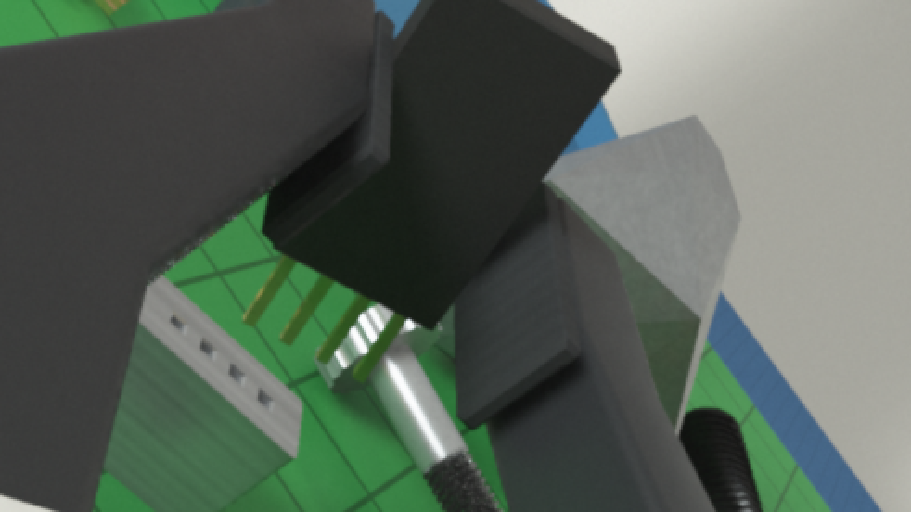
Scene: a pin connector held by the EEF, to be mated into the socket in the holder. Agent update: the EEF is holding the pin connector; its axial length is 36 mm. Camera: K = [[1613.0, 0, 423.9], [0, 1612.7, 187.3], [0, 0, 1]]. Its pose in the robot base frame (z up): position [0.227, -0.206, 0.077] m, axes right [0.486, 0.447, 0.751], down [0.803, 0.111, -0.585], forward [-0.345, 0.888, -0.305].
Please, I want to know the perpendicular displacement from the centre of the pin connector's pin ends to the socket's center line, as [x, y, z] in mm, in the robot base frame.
[-3.5, -0.2, 0.0]
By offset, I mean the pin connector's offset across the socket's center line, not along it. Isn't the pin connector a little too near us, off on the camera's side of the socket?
Yes
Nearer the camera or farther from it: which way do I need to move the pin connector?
Farther from it.
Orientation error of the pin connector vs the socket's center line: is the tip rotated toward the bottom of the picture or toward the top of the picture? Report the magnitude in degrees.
16 degrees down
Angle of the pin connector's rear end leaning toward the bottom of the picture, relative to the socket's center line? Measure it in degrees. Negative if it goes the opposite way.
-16
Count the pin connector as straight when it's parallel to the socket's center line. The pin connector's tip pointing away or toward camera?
away
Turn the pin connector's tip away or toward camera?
toward
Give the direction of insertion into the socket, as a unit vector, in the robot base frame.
[0.00, 0.00, -1.00]
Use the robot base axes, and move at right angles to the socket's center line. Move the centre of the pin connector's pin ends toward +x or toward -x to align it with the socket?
-x
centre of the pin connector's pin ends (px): [303, 349]
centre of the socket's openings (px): [223, 362]
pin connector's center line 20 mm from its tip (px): [429, 166]
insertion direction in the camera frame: [-0.75, 0.59, 0.31]
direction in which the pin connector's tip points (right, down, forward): [-0.52, 0.76, 0.39]
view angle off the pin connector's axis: 60 degrees
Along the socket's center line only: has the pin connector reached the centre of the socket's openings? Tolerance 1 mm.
no
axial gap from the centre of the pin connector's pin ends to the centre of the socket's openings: 0.7 cm
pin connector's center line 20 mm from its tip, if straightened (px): [486, 210]
